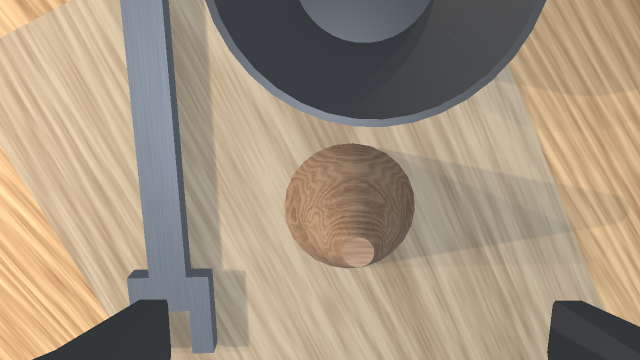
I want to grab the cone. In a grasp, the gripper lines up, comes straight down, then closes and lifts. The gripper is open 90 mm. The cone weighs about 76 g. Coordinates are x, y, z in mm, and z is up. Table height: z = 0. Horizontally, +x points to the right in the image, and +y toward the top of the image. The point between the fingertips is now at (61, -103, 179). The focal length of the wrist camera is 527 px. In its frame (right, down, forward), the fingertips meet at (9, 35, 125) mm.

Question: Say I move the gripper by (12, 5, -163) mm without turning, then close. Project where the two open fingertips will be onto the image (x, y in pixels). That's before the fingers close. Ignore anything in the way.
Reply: (274, 164) and (443, 165)

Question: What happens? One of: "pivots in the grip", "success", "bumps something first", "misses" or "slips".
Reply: slips
